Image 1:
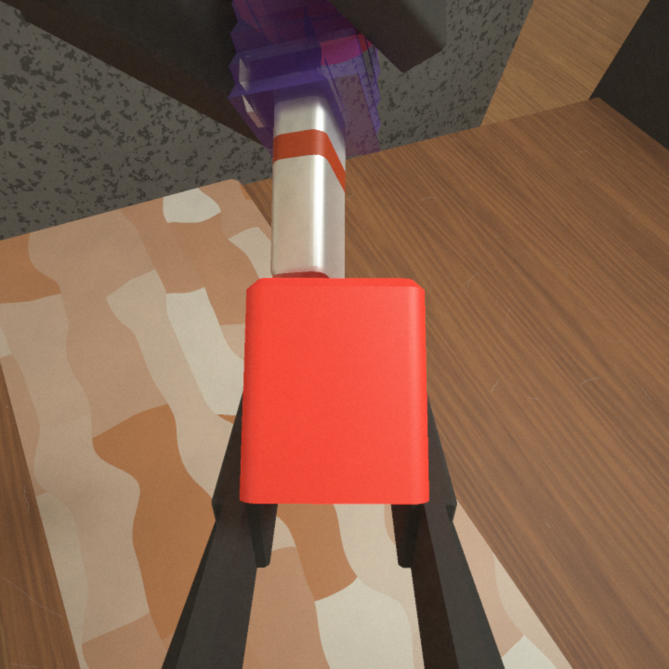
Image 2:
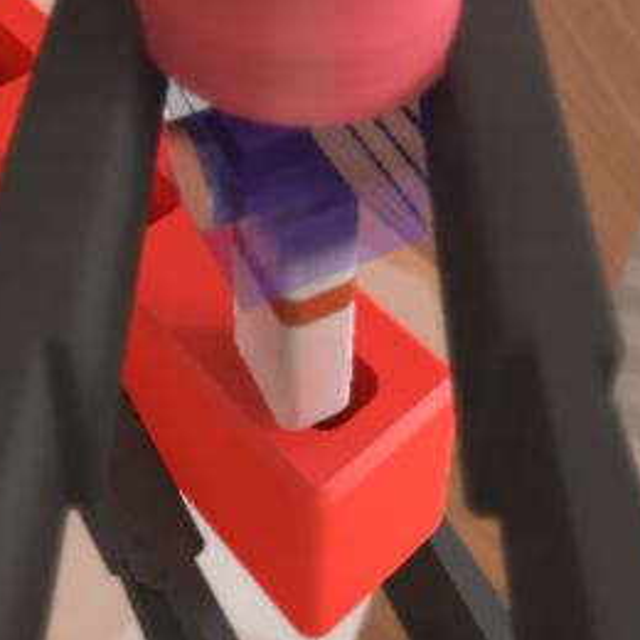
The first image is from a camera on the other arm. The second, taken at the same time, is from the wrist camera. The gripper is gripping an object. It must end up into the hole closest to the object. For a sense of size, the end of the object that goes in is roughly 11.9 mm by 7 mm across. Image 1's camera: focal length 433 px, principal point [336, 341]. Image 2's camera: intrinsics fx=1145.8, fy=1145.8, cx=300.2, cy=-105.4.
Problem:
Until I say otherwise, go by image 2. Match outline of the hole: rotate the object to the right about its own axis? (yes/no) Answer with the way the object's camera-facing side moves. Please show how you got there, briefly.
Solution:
Across its tip, its midline runs from [257, 384] to [323, 356]
Matched to the hole, that would run from [262, 391] to [317, 349]
So it's rolled about 15° to the left
Answer: Yes
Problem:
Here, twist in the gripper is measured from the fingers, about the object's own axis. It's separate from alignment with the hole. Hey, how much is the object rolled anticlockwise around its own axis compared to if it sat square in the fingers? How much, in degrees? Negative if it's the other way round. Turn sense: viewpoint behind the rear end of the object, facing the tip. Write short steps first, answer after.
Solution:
Across its tip, its midline runs from [257, 384] to [323, 356]
Square in the fingers, that would run from [254, 369] to [327, 370]
So it's rolled about 27° anticlockwise
Answer: 27
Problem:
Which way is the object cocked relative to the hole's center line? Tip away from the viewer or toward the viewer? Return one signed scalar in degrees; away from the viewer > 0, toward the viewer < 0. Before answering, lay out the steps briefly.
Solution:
If it were straight, the object would be seen about 36° from end-on
It's seen about 36° from end-on
Its rear end leans 36 - 36 = 0°
Answer: 0
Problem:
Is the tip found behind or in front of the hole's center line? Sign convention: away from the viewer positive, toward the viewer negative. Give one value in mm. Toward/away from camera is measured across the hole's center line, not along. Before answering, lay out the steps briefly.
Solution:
Image 2: tip at [290, 370], hole at [307, 363]
Image 1: tip at [309, 284], hole at [328, 298]
Let g be the gap along the axis, d the offset away from image 2's camera, and s the offset to the right in image 2
s ≈ -1.5 mm
In image 2 it looks -0.6 mm out along the axis: 0.59 g + 0.81 d + 0.01 s = -0.6
In image 1 it looks 1.8 mm out along the axis: 0.97 g - 0.16 d + 0.15 s = 1.8
Solving: g = 1.8 mm, d = -2.0 mm
Answer: -2.0
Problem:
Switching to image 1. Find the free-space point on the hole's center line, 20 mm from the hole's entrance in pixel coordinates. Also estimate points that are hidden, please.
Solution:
[329, 153]
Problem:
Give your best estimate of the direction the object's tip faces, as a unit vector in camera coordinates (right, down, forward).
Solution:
[0.00, 0.99, -0.13]
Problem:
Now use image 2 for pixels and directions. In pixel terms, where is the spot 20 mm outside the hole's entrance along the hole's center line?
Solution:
[311, 212]
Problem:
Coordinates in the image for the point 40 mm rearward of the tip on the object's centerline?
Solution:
[294, 22]
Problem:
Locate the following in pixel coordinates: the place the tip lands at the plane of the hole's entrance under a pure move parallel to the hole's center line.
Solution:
[290, 381]
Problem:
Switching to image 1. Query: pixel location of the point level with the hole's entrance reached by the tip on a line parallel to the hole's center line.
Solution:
[309, 297]
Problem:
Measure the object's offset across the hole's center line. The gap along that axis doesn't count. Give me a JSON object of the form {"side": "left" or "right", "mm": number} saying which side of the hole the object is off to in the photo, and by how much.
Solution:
{"side": "left", "mm": 2.5}
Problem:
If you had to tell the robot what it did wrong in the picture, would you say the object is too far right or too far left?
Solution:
I'd say it's too far left.
